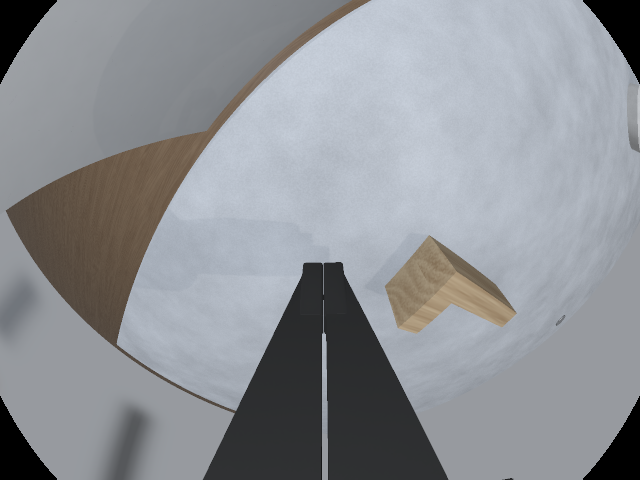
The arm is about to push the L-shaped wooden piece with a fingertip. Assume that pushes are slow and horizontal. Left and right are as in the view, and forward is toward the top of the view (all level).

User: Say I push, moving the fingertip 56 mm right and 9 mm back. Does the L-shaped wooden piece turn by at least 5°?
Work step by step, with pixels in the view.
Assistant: The push goes from (323, 272) to (422, 283).
In the view, it goes mostly right.
The center of mass is at (462, 289).
The push's line passes through the center of mass.
Pushing right, through the center of mass, slides it with almost no turn.
Answer: No.

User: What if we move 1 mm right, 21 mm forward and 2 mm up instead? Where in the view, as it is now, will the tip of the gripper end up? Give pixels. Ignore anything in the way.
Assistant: (324, 237)
